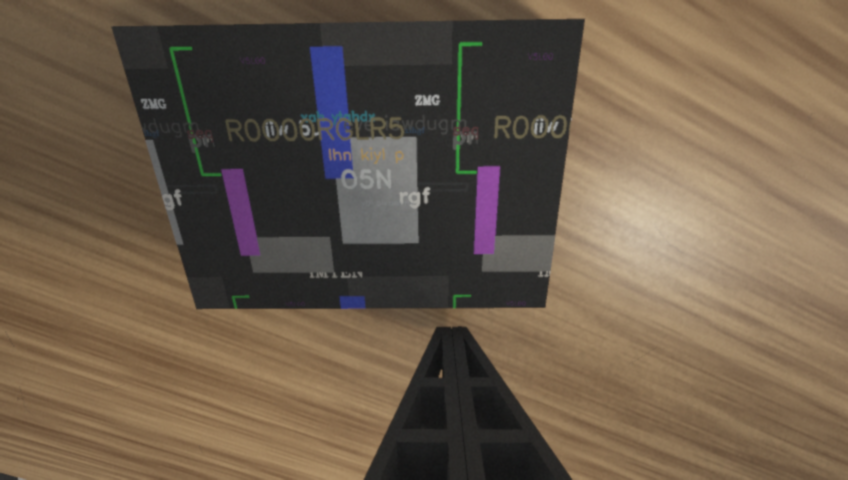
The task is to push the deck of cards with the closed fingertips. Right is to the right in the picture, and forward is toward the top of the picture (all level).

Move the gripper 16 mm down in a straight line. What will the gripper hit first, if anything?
The table
